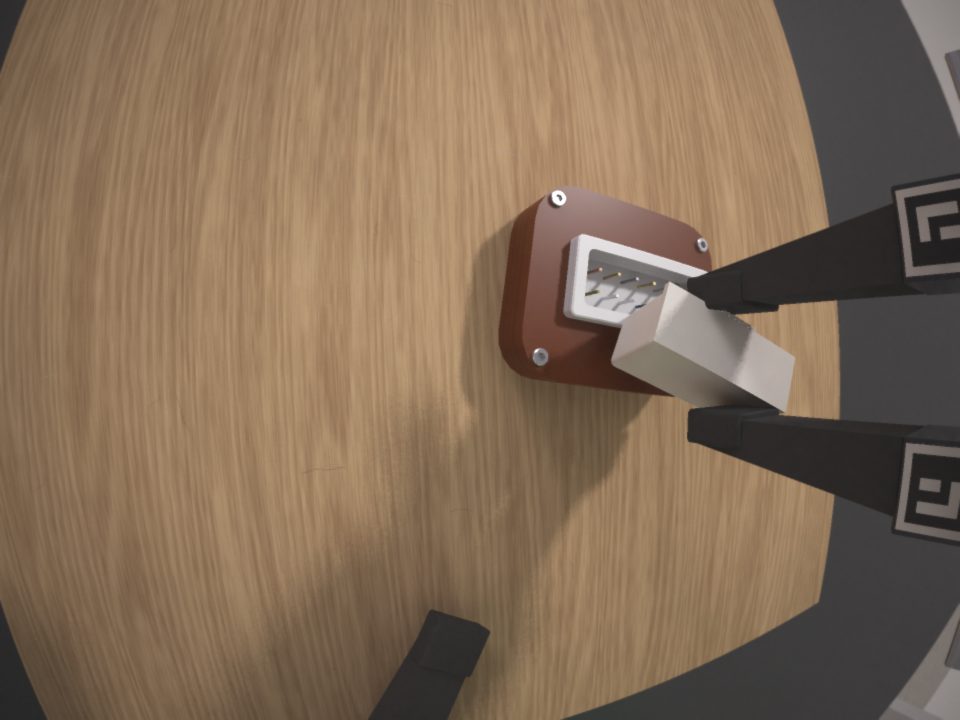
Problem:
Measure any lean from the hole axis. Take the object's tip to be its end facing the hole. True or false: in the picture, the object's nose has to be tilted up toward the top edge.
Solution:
True
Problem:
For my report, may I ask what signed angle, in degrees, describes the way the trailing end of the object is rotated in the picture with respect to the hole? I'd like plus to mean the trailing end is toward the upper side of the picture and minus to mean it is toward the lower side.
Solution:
+12.9°
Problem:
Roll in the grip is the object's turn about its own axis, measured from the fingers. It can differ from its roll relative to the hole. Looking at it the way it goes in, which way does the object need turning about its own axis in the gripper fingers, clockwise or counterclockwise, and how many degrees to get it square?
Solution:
25.0° counterclockwise
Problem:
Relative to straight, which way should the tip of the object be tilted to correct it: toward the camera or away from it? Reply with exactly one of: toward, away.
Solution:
toward
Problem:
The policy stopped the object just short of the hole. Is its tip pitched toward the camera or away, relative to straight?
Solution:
Its tip is pitched away from the camera.
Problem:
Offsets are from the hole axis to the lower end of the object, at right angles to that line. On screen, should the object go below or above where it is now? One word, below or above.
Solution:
above
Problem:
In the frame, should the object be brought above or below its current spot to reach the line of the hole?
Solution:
Above
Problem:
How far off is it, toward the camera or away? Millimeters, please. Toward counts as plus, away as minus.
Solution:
-4 mm
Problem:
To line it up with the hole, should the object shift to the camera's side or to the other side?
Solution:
the camera's side
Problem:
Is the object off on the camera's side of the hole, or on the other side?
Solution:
the other side
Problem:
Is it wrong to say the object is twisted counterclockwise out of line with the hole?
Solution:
Yes
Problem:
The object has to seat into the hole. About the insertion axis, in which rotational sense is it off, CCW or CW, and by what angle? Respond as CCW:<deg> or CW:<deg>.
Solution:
CW:17.8
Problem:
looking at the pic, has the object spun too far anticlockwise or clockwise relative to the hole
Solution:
clockwise
